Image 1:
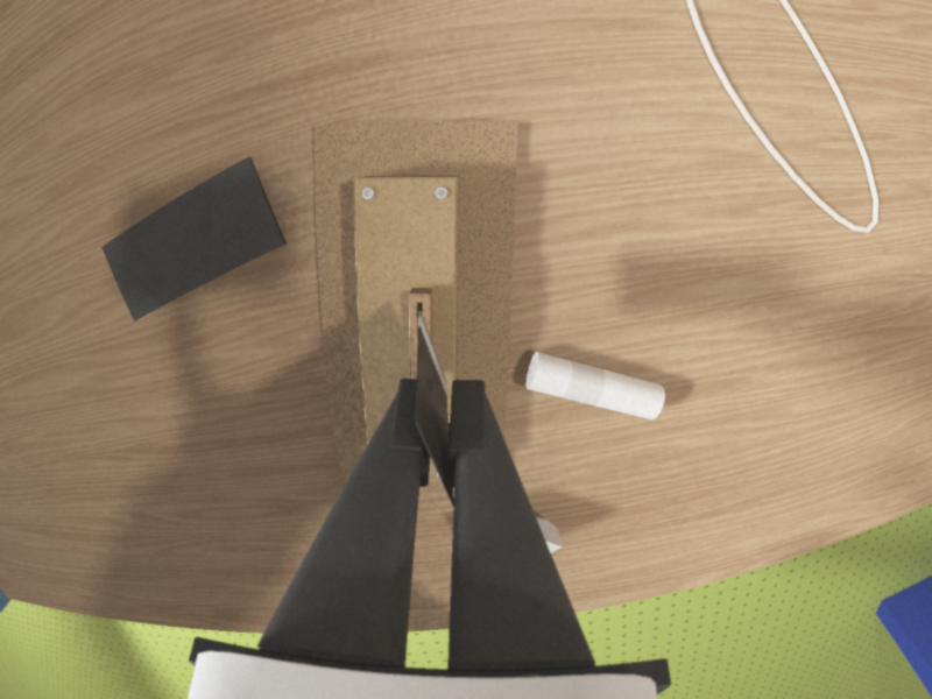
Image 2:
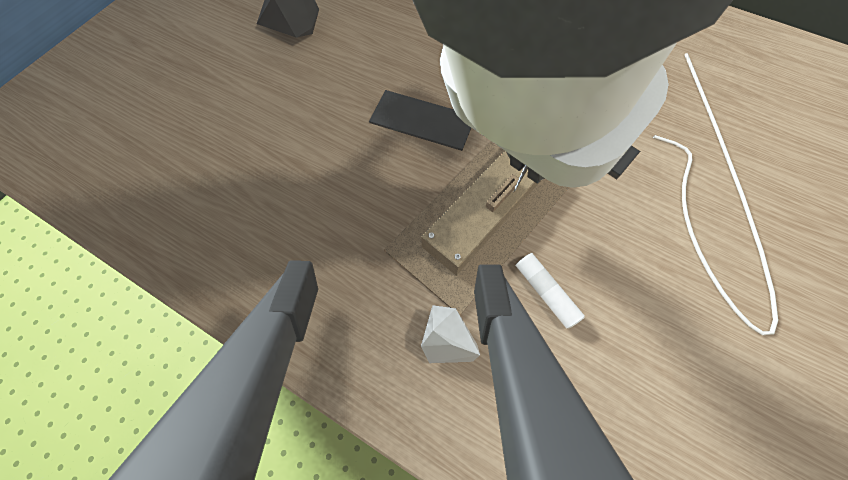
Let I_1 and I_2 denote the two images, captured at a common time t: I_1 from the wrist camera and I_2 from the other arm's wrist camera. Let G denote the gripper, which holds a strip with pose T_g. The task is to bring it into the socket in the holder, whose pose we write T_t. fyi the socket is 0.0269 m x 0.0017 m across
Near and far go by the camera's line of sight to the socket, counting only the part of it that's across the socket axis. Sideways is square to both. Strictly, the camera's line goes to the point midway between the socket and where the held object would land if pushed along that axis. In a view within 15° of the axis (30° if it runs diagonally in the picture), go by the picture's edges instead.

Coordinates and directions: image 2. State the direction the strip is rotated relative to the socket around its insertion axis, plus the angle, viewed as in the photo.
counterclockwise, 17°

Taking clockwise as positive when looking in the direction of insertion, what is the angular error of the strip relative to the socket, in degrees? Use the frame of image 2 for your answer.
-17°

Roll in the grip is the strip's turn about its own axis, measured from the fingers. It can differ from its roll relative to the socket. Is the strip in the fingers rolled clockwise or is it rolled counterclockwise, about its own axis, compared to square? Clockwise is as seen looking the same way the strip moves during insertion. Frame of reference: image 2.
Counterclockwise

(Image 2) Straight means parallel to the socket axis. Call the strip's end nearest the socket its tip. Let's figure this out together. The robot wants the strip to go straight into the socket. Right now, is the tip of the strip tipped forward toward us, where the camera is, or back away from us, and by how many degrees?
Back away from us, 8 degrees.

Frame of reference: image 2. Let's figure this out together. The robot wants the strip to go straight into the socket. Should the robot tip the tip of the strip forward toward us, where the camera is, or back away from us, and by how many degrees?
Forward toward us, 8 degrees.
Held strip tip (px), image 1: [433, 347]
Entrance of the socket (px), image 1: [420, 339]
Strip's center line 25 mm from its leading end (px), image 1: [434, 390]
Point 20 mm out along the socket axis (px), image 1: [413, 360]
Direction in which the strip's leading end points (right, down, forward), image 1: [-0.09, -0.46, 0.88]
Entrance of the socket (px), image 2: [503, 190]
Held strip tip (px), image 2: [520, 177]
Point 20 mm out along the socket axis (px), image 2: [509, 176]
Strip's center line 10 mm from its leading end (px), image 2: [523, 171]
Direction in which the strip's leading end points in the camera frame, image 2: [0.02, 0.24, 0.97]
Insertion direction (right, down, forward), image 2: [0.01, 0.38, 0.93]
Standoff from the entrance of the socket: 20 mm
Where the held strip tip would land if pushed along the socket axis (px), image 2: [514, 191]
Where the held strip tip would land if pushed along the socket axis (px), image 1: [437, 327]

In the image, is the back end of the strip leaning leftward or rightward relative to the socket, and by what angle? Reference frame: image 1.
Rightward, 7°

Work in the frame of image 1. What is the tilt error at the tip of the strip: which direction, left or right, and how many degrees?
Left, 7°
